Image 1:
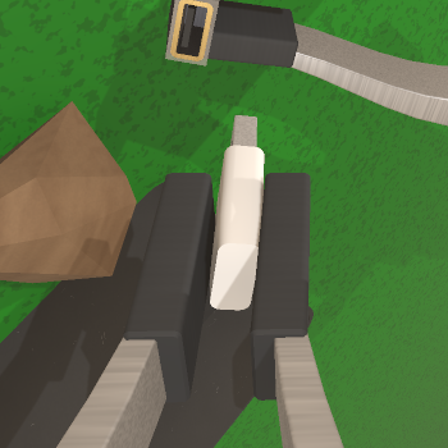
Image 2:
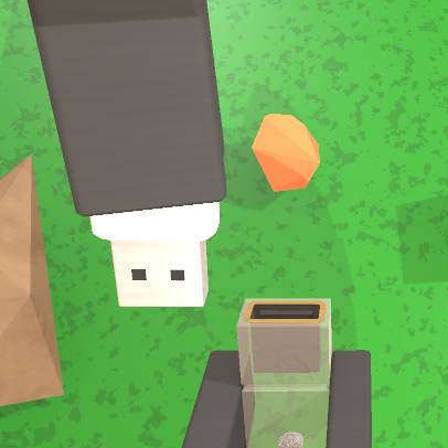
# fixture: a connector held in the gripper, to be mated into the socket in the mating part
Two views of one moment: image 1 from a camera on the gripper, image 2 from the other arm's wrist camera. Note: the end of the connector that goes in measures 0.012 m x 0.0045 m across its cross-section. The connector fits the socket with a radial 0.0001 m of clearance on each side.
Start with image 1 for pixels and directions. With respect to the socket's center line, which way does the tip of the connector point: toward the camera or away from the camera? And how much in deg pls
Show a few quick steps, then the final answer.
Tip at x=242, y=138
30 mm back along its center line: x=236, y=251
If it were straight, that would be at x=230, y=256
The difference has a component of 5.8 px toward the camera
At about 4.24 px/mm, that's 5.8 / 4.24 = 1.4 mm
Its rear end leans asin(1.4 / 30) = 3° that way, so its tip points away from the camera
Final answer: 3 deg away
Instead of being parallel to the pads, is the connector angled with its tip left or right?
Left
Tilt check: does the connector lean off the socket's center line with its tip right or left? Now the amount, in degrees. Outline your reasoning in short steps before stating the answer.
Tip at x=242, y=138
30 mm back along its center line: x=236, y=251
If it were straight, that would be at x=230, y=256
The difference has a component of 4.7 px right
At about 6.02 px/mm, that's 4.7 / 6.02 = 0.8 mm
Its rear end leans asin(0.8 / 30) = 2° that way, so its tip points left
Final answer: 2 deg left
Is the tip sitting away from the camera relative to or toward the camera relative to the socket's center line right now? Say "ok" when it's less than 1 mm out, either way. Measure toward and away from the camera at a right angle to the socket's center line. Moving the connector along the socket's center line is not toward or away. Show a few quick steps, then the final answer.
Image 1: tip at x=242, y=138, socket at x=191, y=30
Image 2: tip at x=165, y=298, socket at x=285, y=311
Let g be the gap along the axis, d the offset away from image 1's camera, and s the offset to the right in image 1
s ≈ 13.9 mm
In image 1 it looks 19.2 mm out along the axis: 0.53 g + 0.84 d - 0.08 s = 19.2
In image 2 it looks 3.3 mm out along the axis: 0.83 g + 0.06 d - 0.56 s = 3.3
Solving: g = 12.2 mm, d = 16.5 mm
Final answer: Away
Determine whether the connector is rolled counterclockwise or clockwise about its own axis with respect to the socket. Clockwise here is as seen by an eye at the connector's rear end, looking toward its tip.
Counterclockwise
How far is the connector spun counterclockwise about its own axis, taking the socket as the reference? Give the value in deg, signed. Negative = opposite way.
3
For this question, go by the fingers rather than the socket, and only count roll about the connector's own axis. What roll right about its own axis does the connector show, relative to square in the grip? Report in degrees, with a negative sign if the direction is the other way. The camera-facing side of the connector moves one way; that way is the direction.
9
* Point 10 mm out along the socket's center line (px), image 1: x=184, y=57
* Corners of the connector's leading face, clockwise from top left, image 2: x=127, y=290, x=208, y=290, x=203, y=308, x=118, y=307
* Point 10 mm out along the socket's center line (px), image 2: x=283, y=264
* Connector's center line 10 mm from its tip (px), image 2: x=159, y=241
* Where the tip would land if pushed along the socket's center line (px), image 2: x=174, y=364
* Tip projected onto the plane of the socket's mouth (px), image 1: x=246, y=102
